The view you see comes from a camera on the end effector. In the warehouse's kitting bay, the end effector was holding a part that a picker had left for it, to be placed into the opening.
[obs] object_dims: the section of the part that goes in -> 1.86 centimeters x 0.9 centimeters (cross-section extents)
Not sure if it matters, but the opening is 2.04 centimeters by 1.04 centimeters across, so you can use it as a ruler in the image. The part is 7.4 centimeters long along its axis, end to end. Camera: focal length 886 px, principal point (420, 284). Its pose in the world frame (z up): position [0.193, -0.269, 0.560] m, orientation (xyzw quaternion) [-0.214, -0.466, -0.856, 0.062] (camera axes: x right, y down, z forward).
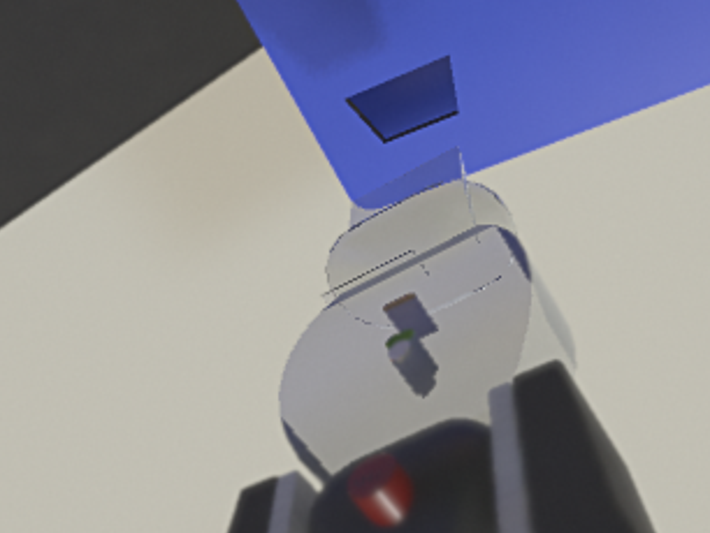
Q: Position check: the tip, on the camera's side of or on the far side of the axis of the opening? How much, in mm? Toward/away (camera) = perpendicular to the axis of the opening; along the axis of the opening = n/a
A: 3.5 mm to the far side
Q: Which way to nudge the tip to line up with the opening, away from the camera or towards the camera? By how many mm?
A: 3.5 mm towards
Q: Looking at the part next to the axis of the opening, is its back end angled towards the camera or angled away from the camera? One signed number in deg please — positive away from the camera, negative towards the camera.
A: -3
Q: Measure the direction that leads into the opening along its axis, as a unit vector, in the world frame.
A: [0.00, 1.00, 0.00]
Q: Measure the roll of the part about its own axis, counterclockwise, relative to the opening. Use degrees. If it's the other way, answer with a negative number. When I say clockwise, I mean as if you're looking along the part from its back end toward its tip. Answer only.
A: +4
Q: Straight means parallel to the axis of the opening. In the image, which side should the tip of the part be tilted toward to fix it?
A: Right
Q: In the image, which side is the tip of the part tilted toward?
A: Left
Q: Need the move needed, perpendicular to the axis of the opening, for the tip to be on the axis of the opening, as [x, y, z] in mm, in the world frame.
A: [1.9, 0.0, -5.9]
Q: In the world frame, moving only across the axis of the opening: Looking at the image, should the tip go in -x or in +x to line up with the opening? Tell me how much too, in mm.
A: 1.9 mm +x
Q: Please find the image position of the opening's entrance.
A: (408, 103)
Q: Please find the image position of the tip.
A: (418, 196)
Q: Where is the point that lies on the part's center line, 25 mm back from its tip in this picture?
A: (421, 281)
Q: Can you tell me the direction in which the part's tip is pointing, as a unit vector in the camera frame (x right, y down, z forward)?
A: [-0.02, -0.53, 0.85]
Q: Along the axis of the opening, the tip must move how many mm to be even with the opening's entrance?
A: 25.3 mm
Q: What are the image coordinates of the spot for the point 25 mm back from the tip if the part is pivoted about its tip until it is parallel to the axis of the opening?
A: (400, 287)
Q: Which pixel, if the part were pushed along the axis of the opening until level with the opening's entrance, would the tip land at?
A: (432, 128)
